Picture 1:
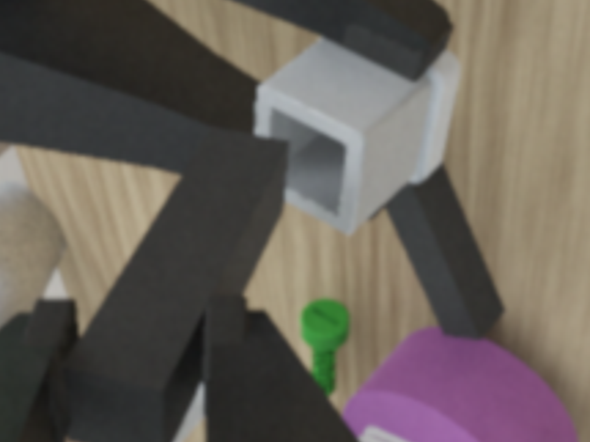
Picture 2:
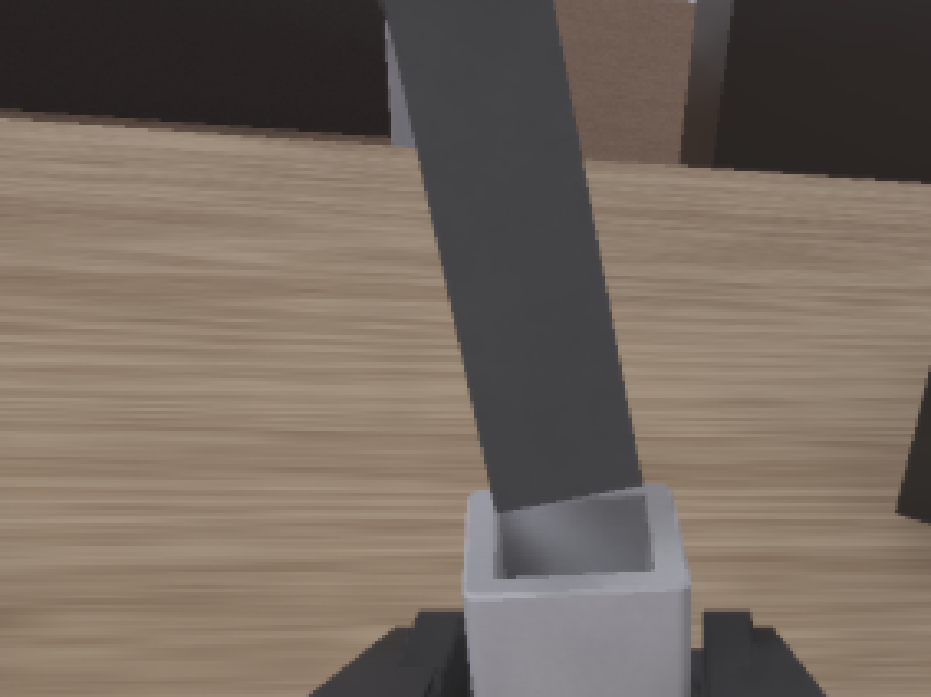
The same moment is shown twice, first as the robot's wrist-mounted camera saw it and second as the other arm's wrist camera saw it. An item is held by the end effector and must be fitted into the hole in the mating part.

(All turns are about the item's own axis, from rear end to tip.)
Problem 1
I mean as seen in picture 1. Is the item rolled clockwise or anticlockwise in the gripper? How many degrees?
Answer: 3° clockwise
